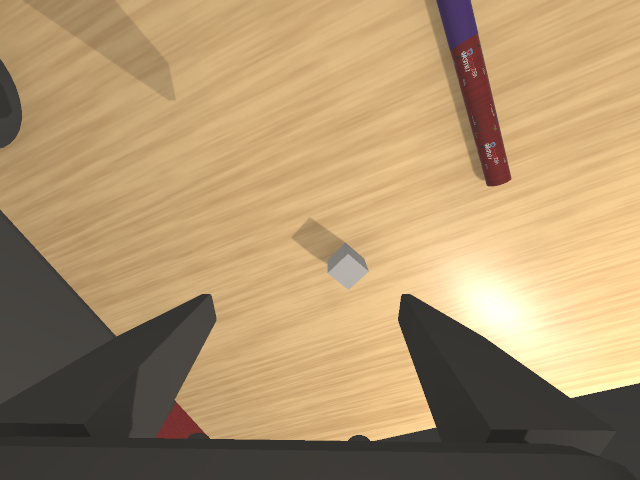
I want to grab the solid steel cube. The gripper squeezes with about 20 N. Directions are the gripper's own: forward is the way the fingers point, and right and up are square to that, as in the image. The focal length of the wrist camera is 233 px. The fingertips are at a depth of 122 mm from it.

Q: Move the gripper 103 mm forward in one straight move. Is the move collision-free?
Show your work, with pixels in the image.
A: Path of the gripper's tip: (306, 306) to (314, 236)
Height above the table: 98 mm to -5 mm
After 99 mm, a finger hits the table at (366, 245).
Answer: No
